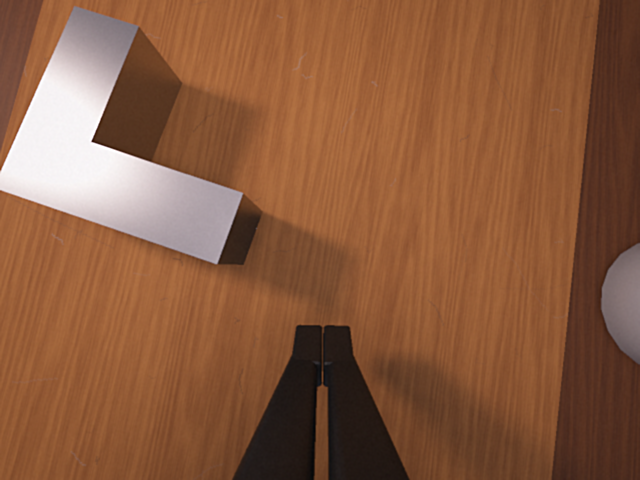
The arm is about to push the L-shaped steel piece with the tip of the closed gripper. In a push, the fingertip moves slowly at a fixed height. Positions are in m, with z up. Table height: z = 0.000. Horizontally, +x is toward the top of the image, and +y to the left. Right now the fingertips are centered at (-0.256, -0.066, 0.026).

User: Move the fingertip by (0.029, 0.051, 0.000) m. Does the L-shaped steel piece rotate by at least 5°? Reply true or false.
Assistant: false

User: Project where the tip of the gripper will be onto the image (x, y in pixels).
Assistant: (190, 257)

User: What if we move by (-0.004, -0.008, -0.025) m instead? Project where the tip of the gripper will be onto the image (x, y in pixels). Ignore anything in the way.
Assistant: (340, 330)

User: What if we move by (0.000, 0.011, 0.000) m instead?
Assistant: (294, 335)

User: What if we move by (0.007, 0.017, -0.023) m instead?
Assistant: (285, 307)

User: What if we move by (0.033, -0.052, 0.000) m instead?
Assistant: (459, 246)

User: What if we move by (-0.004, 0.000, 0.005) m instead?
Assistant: (322, 350)
